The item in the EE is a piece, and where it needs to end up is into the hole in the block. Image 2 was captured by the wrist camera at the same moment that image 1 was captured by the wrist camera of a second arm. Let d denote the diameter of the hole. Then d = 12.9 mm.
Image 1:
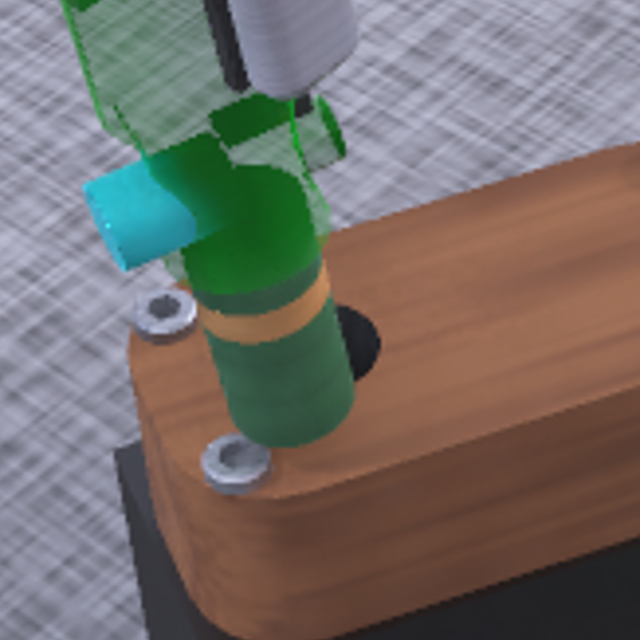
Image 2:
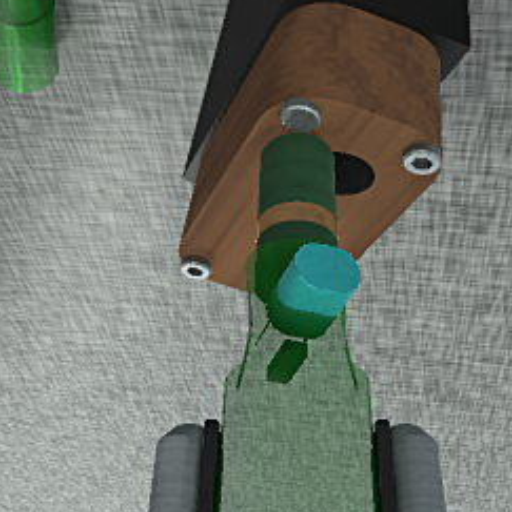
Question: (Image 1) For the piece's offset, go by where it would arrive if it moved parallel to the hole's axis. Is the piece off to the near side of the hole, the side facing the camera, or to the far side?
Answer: near
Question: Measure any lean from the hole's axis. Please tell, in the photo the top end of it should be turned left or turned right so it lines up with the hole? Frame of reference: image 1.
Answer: right
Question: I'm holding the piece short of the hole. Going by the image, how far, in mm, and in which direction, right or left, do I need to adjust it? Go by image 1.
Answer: 2.7 mm, right
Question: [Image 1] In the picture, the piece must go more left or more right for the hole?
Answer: More right
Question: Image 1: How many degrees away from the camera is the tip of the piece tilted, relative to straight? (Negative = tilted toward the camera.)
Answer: -3°
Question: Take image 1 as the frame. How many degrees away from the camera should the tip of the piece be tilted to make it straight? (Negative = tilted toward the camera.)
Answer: 3°
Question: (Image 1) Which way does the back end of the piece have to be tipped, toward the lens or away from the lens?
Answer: Toward the lens
